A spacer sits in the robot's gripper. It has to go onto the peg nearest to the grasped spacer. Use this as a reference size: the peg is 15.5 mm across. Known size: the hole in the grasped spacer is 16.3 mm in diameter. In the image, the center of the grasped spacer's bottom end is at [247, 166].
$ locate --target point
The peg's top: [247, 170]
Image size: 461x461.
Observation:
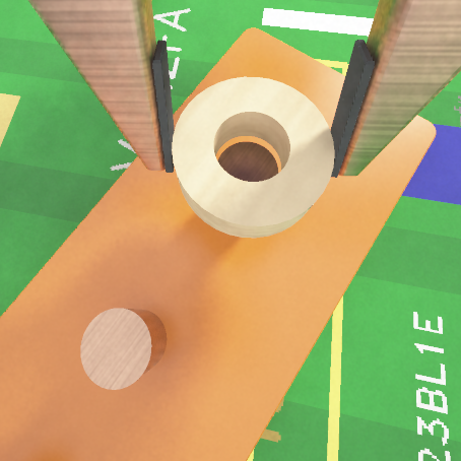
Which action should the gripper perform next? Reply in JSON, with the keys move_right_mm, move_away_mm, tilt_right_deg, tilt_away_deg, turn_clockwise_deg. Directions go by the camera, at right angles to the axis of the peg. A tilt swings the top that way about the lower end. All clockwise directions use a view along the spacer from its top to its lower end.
{"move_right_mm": 0.1, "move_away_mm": -0.1, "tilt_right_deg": 0, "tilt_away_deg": 0, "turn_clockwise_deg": 0}

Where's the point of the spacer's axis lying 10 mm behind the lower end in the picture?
[250, 151]

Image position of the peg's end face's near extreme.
[241, 199]

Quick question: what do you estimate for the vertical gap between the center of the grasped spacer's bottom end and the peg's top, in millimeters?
2.6

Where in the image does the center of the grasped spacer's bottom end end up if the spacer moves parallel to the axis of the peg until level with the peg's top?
[246, 169]
